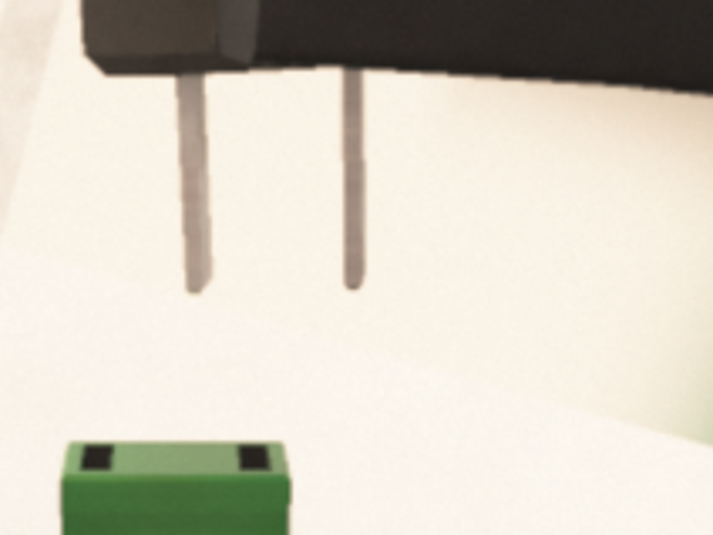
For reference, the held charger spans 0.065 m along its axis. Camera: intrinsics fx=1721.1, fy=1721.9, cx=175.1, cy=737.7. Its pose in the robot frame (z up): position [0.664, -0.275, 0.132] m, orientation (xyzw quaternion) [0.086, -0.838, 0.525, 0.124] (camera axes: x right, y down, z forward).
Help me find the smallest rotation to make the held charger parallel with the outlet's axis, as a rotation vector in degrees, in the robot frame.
[-2, -3, 1]
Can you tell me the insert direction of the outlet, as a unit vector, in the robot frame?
[-0.30, 0.00, -0.95]
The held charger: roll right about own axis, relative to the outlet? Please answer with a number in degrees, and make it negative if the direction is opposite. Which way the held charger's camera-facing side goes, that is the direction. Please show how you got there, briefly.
Across its tip, its midline runs from (190, 289) to (364, 284)
Matched to the outlet, that would run from (190, 291) to (364, 282)
So it's rolled about 8° left
Answer: -8
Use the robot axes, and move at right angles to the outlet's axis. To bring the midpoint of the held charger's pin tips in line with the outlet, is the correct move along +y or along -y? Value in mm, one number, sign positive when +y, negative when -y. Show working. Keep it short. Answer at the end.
Move right ≈ -8.1 mm, along [-0.95, 0.02, 0.30]
Move farther from the camera ≈ -6.6 mm, along [-0.01, -1.00, 0.00]
y: -8.1 × 0.02 + -6.6 × -1.0 = 6.4 mm
Answer: +6.4
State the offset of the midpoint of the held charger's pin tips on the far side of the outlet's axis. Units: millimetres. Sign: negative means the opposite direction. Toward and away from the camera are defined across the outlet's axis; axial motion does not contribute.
+6.6
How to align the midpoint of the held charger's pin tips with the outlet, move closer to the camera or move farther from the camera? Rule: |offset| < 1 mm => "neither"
Closer
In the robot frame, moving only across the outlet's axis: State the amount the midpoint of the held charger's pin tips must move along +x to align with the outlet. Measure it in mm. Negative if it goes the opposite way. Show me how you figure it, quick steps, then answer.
Move right ≈ -8.1 mm, along [-0.95, 0.02, 0.30]
Move farther from the camera ≈ -6.6 mm, along [-0.01, -1.00, 0.00]
x: -8.1 × -0.95 + -6.6 × -0.01 = 7.8 mm
Answer: +7.8
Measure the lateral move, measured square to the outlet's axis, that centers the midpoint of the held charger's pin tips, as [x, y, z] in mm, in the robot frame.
[7.8, 6.5, -2.4]
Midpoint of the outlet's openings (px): (175, 457)
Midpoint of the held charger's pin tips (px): (277, 286)
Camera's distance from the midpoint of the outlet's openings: 14.2 cm
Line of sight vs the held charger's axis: 81°
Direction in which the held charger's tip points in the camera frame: [0.05, 0.92, 0.40]
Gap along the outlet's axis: 12.4 mm
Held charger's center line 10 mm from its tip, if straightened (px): (280, 158)
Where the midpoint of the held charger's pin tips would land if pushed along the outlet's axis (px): (273, 435)
